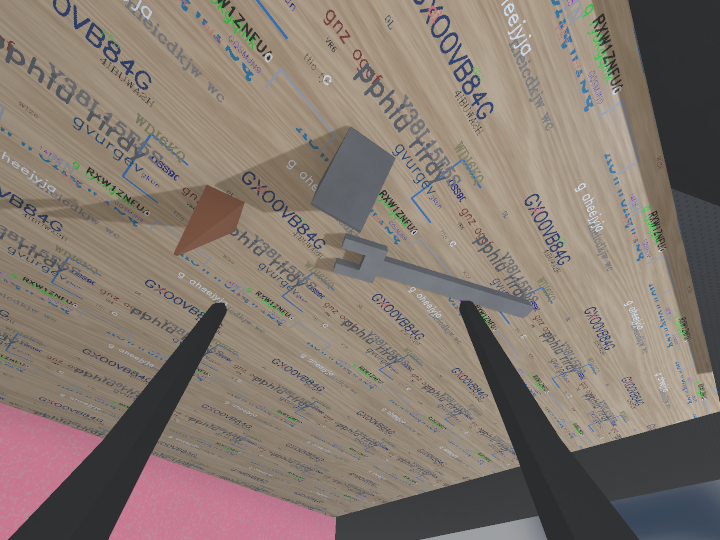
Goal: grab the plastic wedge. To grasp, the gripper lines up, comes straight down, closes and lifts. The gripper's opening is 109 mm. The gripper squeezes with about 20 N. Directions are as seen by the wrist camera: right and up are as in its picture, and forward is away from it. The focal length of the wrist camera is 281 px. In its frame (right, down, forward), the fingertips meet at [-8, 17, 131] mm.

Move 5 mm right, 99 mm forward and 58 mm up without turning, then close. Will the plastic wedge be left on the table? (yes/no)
yes

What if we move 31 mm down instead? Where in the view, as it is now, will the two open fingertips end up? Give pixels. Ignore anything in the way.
[225, 373] and [459, 372]

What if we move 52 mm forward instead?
[263, 296] and [431, 294]
